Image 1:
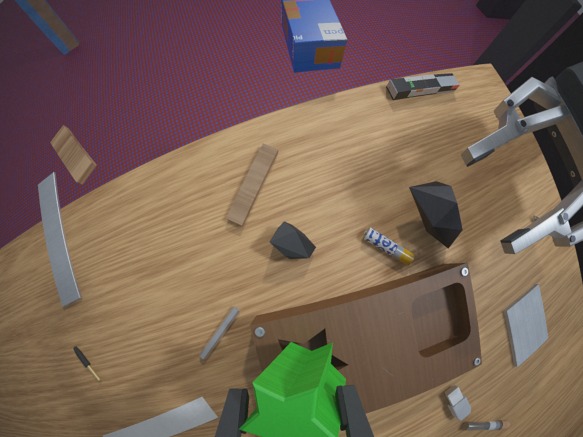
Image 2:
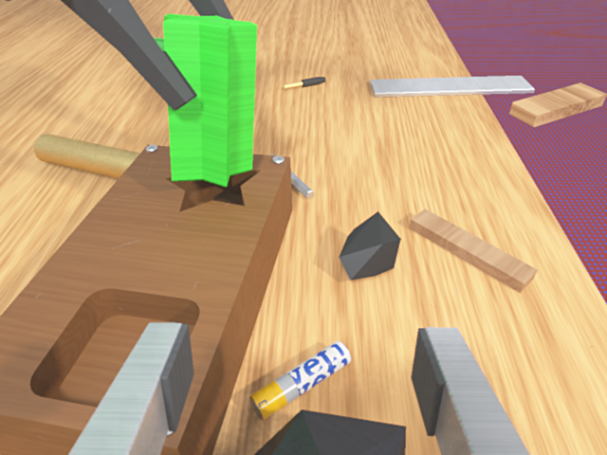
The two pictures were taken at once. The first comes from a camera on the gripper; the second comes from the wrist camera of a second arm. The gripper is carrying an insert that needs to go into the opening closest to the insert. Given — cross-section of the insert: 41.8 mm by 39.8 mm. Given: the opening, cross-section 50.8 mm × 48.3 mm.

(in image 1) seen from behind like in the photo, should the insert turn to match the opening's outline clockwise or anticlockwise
anticlockwise

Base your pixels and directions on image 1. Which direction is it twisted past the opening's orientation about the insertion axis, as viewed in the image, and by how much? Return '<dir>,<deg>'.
clockwise,12

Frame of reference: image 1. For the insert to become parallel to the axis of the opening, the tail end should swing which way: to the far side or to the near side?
Far side

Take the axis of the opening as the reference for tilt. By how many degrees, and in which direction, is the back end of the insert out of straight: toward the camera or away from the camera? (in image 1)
4°, toward the camera

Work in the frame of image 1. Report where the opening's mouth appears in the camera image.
(308, 363)

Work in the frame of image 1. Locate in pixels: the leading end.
(312, 368)

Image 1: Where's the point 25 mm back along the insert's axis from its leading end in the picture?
(305, 383)

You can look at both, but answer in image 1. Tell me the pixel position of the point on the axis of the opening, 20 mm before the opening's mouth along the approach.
(311, 374)

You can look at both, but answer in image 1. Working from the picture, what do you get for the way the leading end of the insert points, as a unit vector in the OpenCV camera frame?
[0.22, 0.18, 0.96]

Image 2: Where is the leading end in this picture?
(208, 172)

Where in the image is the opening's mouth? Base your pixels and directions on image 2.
(213, 183)

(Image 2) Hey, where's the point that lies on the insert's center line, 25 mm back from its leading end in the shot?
(208, 123)

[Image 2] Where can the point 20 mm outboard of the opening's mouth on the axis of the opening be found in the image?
(207, 149)

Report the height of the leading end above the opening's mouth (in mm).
8.0

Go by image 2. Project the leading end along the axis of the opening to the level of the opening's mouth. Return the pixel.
(211, 184)

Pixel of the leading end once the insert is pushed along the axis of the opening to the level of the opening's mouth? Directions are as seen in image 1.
(311, 364)
